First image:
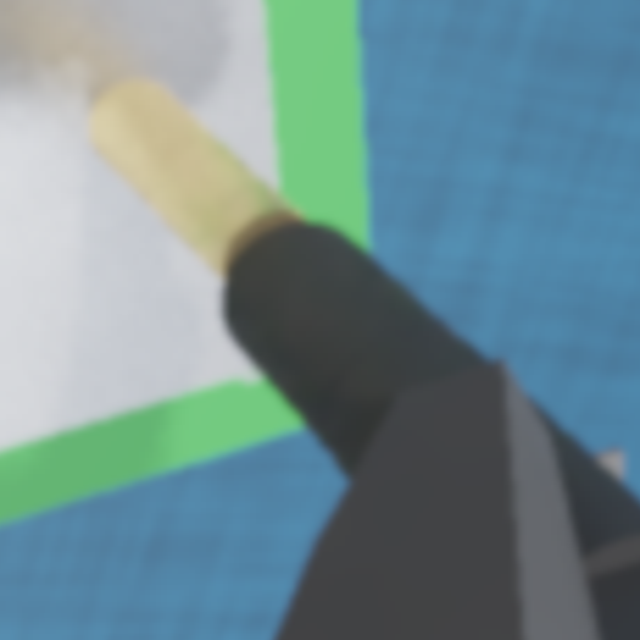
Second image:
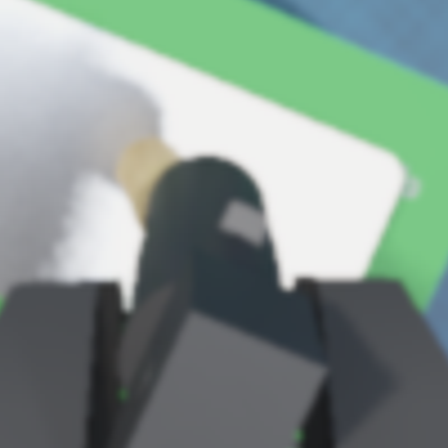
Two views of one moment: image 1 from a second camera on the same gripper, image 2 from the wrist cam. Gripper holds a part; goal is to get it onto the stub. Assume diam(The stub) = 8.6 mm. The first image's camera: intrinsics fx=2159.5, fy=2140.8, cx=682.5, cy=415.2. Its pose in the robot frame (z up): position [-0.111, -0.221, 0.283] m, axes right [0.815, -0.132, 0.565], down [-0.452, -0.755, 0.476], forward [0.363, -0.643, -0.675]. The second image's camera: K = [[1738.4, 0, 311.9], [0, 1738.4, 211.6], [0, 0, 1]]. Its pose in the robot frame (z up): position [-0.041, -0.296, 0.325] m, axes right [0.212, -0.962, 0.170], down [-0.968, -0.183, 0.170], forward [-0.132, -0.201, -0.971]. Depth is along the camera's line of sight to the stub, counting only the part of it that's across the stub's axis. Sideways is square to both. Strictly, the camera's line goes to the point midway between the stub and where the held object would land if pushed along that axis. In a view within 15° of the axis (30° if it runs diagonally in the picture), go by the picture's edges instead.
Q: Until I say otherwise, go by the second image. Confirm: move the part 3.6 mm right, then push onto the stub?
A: Not yet. That move goes the wrong way. Tilt the part's rear end 6 degrees right, pivoting on its leading end. Move the part 3.6 mm left. Then push it straight on.
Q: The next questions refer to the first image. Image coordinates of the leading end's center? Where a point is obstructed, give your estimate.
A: [295, 293]
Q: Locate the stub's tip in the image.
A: [272, 258]
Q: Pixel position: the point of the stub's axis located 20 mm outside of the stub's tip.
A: [389, 371]
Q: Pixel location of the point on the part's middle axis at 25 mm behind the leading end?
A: [420, 422]
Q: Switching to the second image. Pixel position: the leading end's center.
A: [207, 211]
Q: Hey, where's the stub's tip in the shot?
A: [173, 210]
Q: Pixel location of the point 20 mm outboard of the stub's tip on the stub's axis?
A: [192, 245]
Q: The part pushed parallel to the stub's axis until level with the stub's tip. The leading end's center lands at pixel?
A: [206, 210]
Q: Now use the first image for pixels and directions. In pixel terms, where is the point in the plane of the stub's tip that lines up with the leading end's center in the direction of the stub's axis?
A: [290, 288]
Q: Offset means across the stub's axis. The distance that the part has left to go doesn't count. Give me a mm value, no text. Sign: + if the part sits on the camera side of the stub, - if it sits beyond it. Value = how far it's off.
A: -3.5
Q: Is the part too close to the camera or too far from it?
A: Too far
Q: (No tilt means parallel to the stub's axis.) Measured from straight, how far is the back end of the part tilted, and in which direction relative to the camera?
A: 7°, toward the camera
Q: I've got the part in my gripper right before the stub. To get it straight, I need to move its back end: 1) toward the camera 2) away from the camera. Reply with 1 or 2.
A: 2
